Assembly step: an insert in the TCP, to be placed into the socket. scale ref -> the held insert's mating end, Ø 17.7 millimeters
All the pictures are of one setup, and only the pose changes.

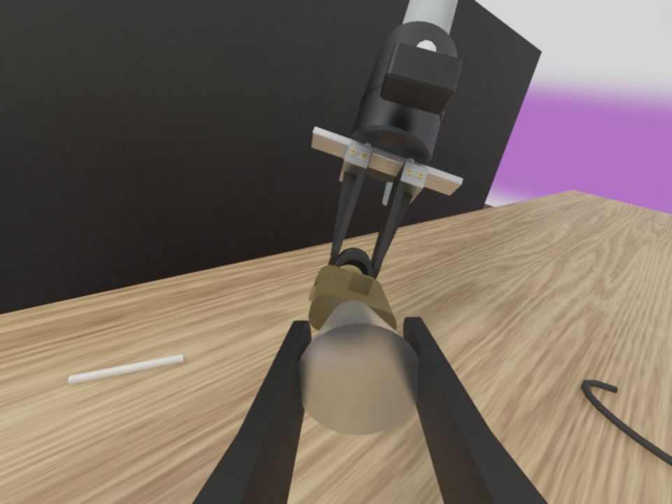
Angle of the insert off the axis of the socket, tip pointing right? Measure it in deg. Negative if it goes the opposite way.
-2.3
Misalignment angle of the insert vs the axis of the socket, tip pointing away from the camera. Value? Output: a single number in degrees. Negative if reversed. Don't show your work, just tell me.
-0.8
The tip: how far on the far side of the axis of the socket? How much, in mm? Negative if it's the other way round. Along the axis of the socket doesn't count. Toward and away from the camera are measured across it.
-0.8
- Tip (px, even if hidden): (348, 279)
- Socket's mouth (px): (353, 273)
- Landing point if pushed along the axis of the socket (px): (348, 272)
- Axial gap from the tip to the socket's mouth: 13.7 mm

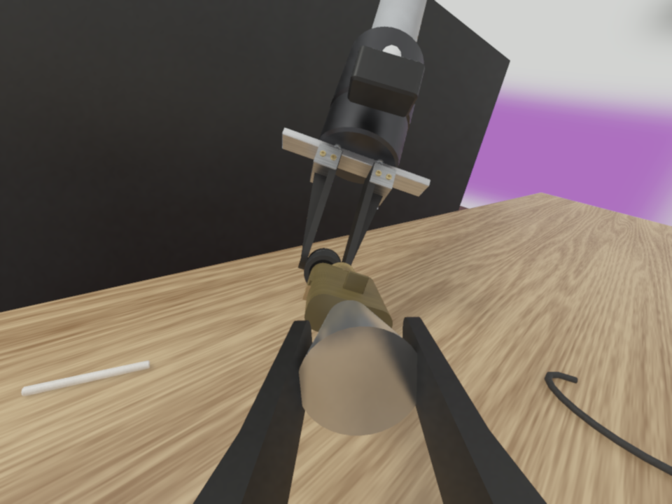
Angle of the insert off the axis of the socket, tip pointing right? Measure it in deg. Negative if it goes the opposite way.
-1.8
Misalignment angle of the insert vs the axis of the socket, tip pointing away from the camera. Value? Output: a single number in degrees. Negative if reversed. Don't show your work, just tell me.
-2.8
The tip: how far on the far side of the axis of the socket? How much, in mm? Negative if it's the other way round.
-2.4
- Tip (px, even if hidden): (340, 276)
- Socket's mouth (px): (323, 273)
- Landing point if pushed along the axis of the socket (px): (339, 269)
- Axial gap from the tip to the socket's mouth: 14.7 mm

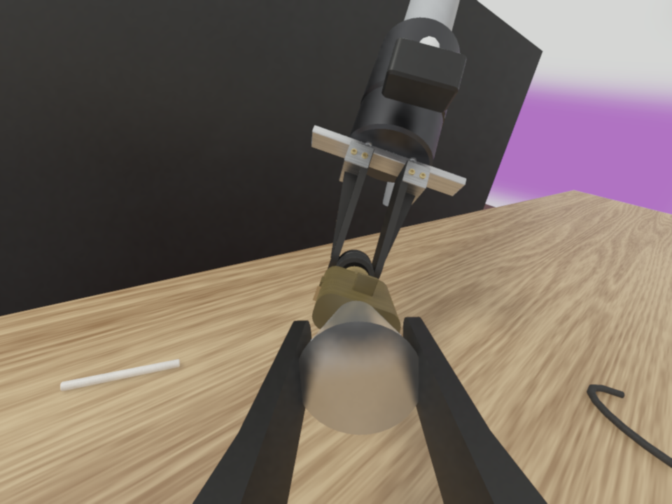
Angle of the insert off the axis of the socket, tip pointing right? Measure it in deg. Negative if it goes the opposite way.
0.0
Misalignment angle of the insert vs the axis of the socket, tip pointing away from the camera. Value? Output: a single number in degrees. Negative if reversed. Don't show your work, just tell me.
0.0
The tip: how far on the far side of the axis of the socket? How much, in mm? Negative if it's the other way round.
0.0
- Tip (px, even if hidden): (354, 280)
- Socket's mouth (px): (354, 276)
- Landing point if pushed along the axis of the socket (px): (354, 276)
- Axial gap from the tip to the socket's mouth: 8.0 mm

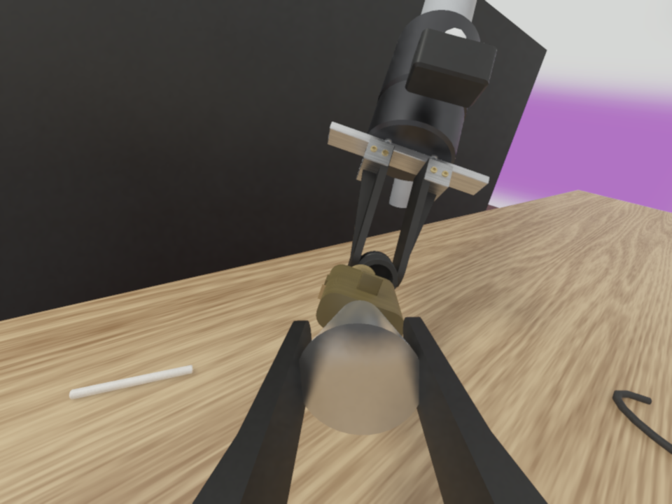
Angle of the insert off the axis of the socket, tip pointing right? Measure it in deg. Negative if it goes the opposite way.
+2.4
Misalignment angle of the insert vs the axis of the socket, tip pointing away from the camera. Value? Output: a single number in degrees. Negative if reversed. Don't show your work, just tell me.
-0.5
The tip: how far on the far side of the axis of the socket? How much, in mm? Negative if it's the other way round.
-2.3
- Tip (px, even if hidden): (360, 278)
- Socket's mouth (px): (377, 279)
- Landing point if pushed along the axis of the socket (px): (360, 278)
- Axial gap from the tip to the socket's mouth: 0.5 mm

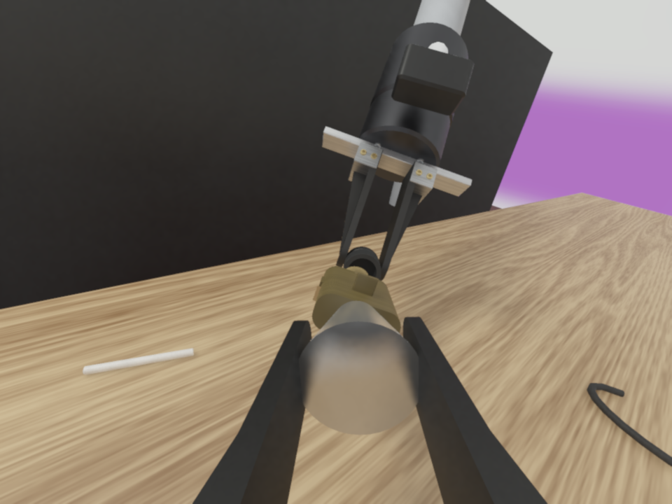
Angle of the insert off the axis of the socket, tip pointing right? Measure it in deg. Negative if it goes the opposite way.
-1.1
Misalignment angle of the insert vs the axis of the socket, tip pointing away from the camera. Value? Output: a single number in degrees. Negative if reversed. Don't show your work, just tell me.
0.0
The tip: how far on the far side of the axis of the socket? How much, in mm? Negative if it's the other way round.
+0.2
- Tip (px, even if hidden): (354, 280)
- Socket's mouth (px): (362, 272)
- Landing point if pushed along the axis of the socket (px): (354, 272)
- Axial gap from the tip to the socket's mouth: 16.6 mm

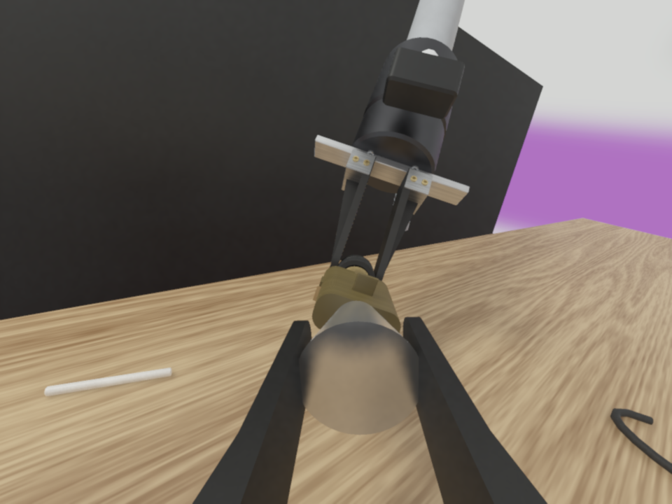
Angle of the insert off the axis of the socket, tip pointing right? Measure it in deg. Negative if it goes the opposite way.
-1.5
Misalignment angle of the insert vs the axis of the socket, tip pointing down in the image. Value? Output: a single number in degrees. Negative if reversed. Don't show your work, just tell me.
-5.6
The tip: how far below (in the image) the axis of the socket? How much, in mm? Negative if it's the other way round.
0.0
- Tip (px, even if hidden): (354, 280)
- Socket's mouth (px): (354, 280)
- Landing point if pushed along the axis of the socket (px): (354, 280)
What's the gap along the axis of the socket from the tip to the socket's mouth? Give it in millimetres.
Unclear from nearly end-on: probably 0 to 15 mm. A look from the side would help.

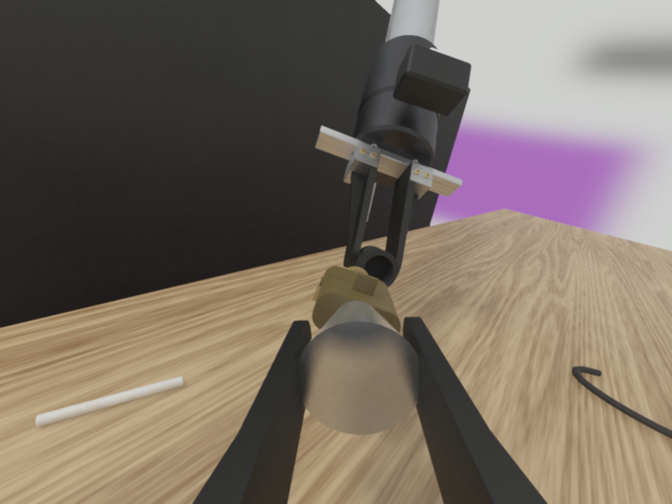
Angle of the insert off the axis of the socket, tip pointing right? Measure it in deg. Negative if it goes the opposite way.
+10.0
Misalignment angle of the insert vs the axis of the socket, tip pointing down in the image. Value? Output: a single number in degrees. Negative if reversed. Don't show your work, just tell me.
-4.3
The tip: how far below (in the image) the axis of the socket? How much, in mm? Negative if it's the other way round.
+4.7
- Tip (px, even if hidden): (354, 280)
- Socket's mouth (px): (378, 270)
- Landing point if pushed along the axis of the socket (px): (352, 278)
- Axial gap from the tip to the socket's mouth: 4.9 mm

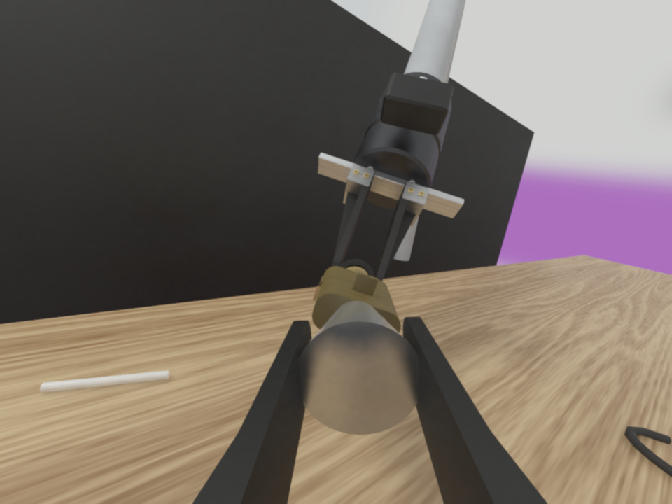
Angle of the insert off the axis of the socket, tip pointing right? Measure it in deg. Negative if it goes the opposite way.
-1.9
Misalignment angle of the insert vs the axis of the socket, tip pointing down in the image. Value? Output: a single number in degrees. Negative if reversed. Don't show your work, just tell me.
-13.3
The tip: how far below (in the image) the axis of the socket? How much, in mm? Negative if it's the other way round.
+0.1
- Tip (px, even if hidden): (354, 280)
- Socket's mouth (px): (354, 279)
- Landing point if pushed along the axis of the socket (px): (354, 280)
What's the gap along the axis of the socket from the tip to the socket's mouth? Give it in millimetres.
Unclear from nearly end-on: probably 1 to 20 mm. A look from the side would help.
